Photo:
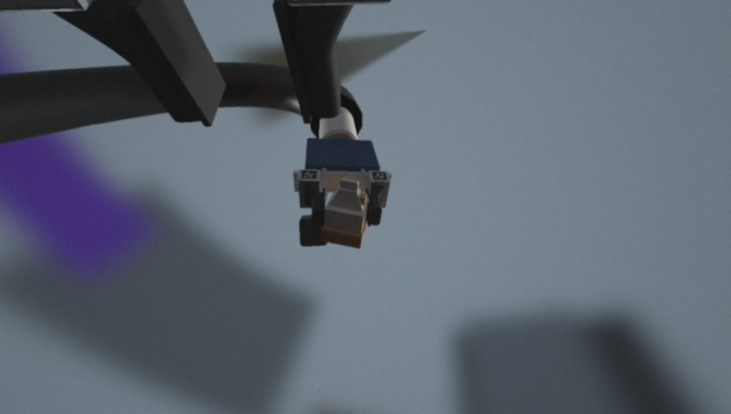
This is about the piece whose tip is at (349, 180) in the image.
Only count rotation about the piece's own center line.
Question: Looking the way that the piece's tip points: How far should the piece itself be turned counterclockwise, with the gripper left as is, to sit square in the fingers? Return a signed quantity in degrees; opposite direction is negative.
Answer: -17.3
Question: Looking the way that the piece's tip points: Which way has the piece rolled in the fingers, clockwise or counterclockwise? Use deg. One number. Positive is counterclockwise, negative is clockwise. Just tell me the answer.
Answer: 17.3
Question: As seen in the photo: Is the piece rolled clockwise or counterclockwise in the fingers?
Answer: Clockwise
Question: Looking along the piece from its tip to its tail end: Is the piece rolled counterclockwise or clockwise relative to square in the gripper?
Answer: Clockwise
